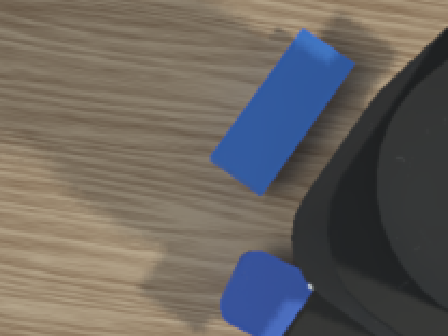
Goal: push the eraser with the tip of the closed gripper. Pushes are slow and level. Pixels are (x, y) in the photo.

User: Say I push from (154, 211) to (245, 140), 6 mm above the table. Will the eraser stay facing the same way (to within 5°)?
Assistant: Yes
